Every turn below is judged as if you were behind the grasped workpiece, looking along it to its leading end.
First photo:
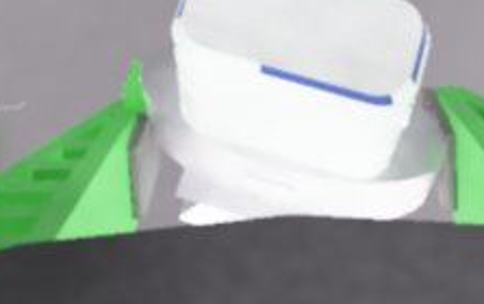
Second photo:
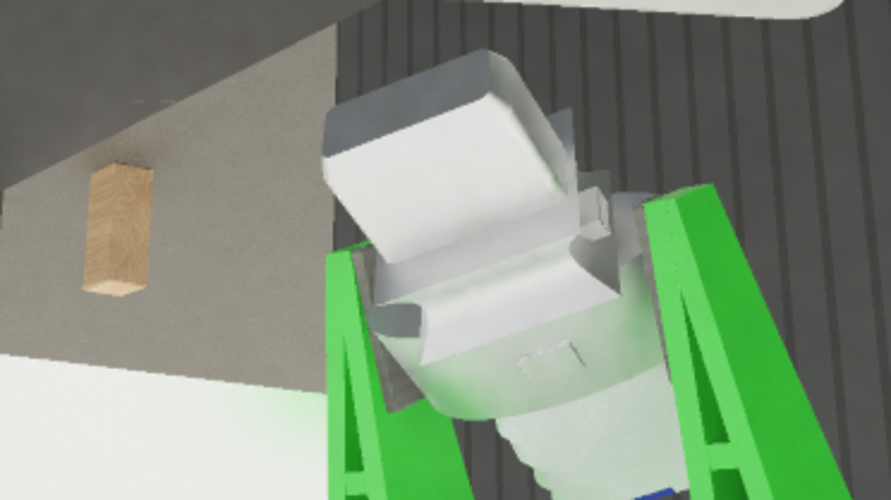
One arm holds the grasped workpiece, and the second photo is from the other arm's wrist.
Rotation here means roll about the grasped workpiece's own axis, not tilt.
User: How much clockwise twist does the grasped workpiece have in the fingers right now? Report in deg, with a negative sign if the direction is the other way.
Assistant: 18.2
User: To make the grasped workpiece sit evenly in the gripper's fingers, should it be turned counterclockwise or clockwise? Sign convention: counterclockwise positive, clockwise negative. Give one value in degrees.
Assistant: 18.2
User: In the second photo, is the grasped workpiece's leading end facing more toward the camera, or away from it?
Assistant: Toward
